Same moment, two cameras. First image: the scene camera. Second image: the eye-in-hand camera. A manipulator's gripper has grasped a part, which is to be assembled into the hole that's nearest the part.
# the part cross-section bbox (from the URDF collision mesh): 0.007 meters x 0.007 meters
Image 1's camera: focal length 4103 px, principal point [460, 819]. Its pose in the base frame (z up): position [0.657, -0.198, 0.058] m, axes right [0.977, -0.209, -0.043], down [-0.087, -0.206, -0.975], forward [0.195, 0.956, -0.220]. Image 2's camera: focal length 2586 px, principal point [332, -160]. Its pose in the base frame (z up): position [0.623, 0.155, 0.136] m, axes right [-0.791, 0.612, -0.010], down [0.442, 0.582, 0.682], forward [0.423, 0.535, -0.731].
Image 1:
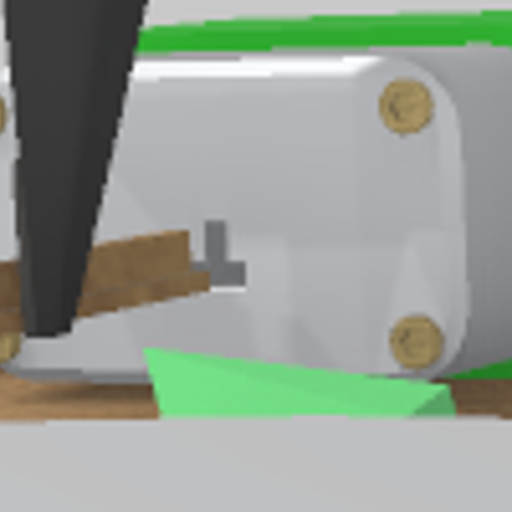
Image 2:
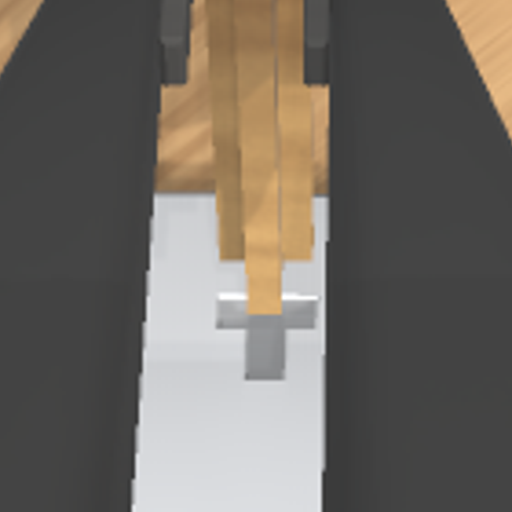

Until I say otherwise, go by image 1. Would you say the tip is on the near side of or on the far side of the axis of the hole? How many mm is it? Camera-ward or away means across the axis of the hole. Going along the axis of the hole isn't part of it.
0.0 mm

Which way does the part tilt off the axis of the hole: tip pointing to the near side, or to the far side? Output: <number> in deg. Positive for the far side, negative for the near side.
1

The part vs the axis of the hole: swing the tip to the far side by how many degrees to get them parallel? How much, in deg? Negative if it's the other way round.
-1

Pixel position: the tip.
[182, 260]

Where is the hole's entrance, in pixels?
[215, 254]

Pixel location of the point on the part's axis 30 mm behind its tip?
[47, 287]

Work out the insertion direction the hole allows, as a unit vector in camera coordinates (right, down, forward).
[0.44, -0.22, 0.87]

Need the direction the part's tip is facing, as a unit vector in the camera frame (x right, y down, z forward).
[0.43, -0.22, 0.88]

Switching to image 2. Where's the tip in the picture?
[265, 276]

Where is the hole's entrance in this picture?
[266, 337]

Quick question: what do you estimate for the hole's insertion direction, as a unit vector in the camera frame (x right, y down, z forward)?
[-0.01, 0.73, 0.68]

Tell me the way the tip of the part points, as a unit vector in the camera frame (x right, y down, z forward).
[0.00, 0.73, 0.68]

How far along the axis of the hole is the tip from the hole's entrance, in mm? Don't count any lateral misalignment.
7.6 mm

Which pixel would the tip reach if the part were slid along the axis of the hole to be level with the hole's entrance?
[266, 337]

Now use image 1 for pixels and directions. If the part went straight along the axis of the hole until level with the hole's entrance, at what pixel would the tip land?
[215, 253]
